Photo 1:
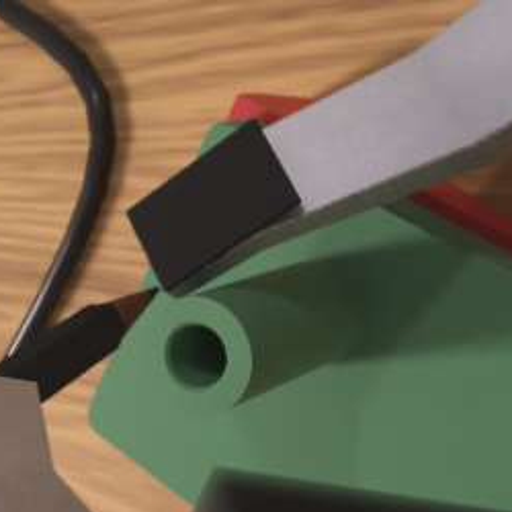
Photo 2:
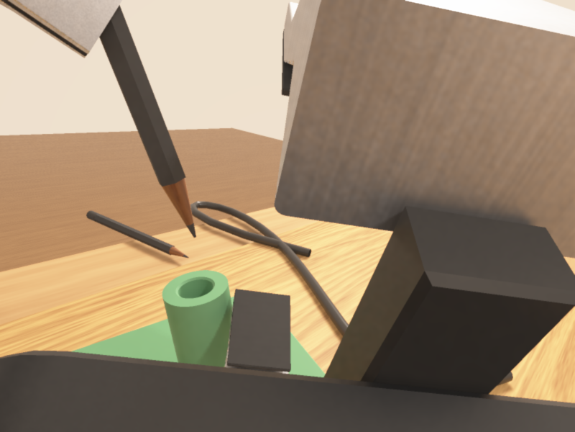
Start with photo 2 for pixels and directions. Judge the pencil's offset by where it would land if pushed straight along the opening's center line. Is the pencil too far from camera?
No
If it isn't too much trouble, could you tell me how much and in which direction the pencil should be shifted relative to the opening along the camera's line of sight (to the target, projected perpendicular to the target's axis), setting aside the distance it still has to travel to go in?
18 mm away from the camera
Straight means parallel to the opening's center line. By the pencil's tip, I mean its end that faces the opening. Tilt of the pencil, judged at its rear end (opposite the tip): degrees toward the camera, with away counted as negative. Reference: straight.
-4°
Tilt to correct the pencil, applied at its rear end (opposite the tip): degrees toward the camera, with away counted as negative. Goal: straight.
4°
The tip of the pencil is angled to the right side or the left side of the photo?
It is angled to the right side.
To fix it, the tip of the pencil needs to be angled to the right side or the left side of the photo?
It needs to be angled to the left side.
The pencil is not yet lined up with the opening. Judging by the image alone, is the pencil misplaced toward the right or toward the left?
Toward the right
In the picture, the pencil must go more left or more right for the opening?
More left
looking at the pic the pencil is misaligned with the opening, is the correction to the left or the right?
to the left
